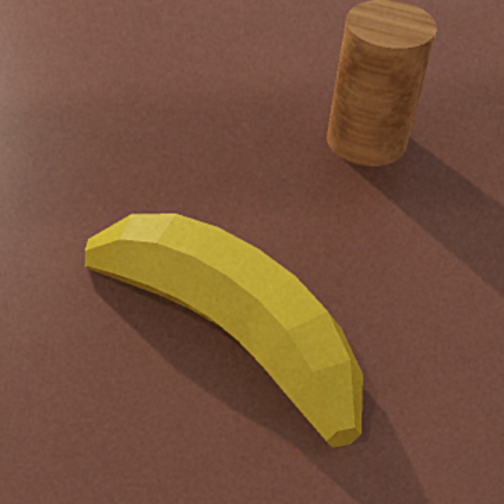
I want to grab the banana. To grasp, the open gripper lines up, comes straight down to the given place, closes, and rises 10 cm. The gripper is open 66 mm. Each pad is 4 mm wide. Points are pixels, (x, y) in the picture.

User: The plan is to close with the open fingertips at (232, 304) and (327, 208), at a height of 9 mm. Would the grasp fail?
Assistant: Yes.
